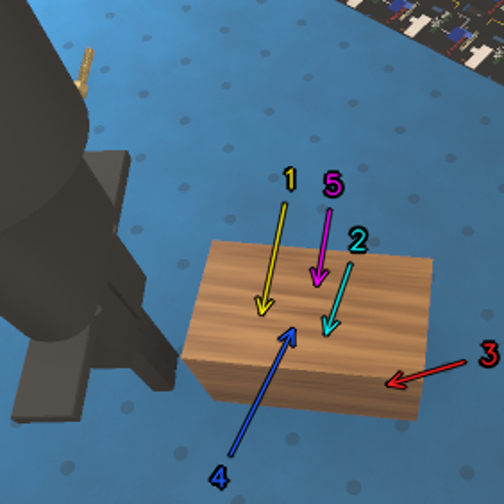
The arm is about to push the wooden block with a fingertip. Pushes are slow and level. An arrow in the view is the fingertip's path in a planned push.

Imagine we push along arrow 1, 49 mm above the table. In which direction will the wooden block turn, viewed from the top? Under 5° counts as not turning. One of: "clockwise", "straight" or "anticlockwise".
anticlockwise

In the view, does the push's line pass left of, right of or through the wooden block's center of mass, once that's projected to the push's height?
Left of it

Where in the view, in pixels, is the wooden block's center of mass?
(317, 333)

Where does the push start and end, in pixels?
From (284, 204) to (261, 313)
